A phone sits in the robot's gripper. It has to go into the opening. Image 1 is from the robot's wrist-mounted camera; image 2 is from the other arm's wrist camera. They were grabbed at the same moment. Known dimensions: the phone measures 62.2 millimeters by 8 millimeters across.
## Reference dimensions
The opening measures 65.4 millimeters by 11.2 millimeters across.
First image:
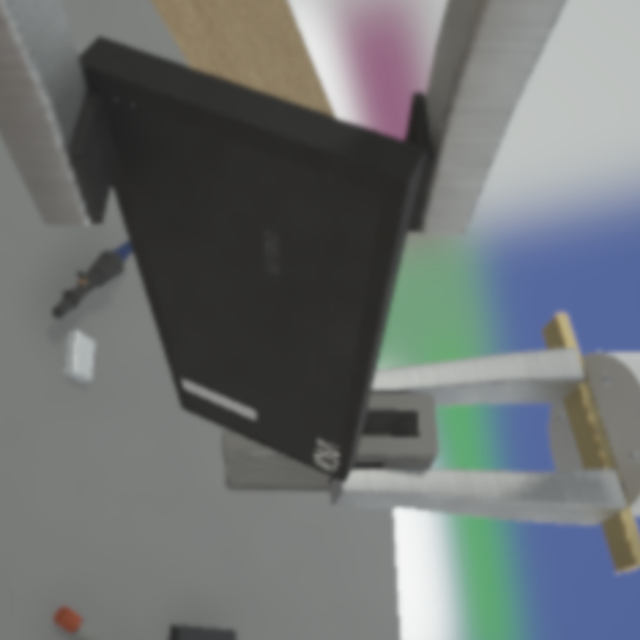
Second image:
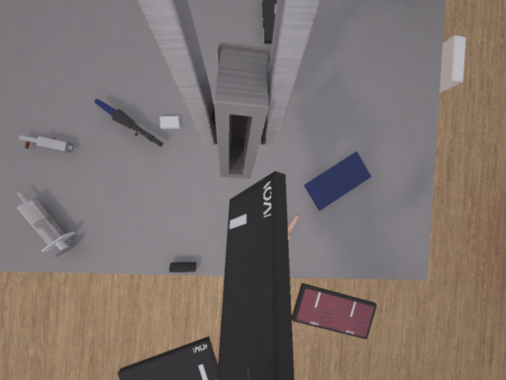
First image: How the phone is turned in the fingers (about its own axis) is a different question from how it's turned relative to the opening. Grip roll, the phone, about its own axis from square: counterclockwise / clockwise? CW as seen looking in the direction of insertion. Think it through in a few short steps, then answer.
Across its tip, its midline runs from (187, 399) to (350, 473)
Square in the fingers, that would run from (175, 433) to (358, 437)
So it's rolled about 25° clockwise
So: clockwise
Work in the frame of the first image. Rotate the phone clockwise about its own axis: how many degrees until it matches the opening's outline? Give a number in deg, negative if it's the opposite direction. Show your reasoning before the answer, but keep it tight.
Across its tip, its midline runs from (187, 399) to (350, 473)
Matched to the opening, that would run from (175, 433) to (358, 437)
So it's rolled about 25° clockwise
So: -25
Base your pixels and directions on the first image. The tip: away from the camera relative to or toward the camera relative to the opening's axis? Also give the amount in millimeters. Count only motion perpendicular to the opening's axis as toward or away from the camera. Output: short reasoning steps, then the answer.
The first image: tip at (267, 435), opening at (330, 421)
The second image: tip at (253, 188), opening at (237, 152)
Let g be the gap along the axis, d the offset away from the first image's camera, and s the offset to the right in the first image
s ≈ -22.3 mm
In the first image it looks -7.4 mm out along the axis: 0.42 g + 0.9 d + 0.09 s = -7.4
In the second image it looks 25.0 mm out along the axis: 0.85 g - 0.02 d - 0.53 s = 25.0
Solving: g = 15.2 mm, d = -13.1 mm
So: toward, 13.1 mm
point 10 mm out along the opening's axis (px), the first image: (331, 409)
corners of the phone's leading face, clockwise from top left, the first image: (193, 390), (355, 462), (345, 483), (181, 409)
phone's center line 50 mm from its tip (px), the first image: (261, 362)
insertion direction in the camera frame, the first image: [-0.02, 0.49, 0.87]
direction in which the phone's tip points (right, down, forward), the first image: [-0.02, 0.49, 0.87]
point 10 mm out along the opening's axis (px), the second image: (236, 166)
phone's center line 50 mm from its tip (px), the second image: (251, 263)
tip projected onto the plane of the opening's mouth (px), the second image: (253, 169)
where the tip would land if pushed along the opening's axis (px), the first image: (268, 452)
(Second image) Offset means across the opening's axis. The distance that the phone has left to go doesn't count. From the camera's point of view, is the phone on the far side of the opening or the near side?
The far side
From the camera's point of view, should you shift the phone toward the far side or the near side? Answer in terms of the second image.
The near side
